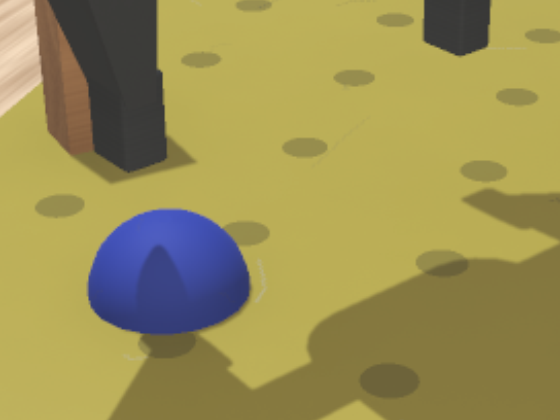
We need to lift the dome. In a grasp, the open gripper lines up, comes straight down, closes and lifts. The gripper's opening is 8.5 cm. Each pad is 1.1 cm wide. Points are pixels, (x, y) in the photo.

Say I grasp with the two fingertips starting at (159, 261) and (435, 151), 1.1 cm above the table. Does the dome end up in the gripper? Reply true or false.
false
